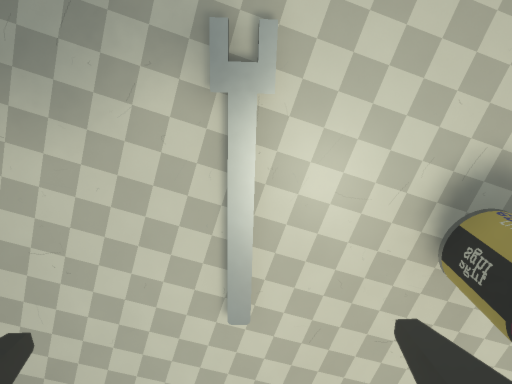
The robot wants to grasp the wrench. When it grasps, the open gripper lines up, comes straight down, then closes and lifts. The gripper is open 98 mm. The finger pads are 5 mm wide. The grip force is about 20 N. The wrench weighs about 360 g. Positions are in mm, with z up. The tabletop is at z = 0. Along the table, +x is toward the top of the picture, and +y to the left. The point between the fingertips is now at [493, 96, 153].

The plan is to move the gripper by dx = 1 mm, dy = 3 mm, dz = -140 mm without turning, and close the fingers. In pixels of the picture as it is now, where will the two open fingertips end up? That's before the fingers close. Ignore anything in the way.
[153, 180] and [303, 176]

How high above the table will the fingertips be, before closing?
13 mm

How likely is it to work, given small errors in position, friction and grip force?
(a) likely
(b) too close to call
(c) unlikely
c
